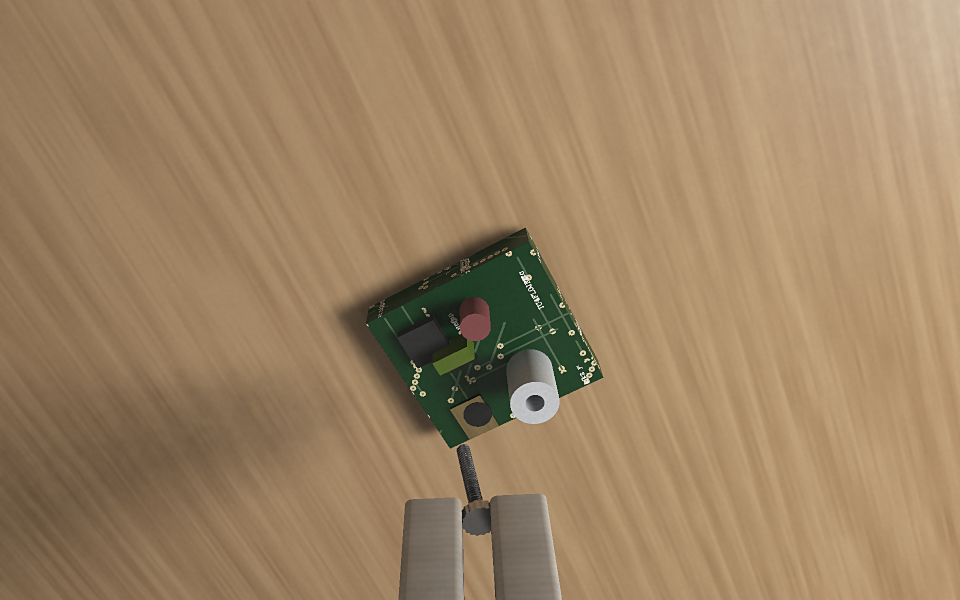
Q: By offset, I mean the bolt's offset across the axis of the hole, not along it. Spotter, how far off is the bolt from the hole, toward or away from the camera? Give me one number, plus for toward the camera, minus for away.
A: -3 mm

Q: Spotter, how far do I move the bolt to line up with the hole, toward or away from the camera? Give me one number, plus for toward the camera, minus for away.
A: +3 mm

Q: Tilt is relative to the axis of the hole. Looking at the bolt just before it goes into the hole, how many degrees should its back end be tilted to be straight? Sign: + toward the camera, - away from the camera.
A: +4°

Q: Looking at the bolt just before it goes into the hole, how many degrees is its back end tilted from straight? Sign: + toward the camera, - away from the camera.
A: -4°

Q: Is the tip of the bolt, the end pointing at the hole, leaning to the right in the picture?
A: No

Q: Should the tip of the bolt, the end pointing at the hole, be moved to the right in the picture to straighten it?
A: Yes

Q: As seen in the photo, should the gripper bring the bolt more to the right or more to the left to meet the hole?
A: It should bring it more to the right.
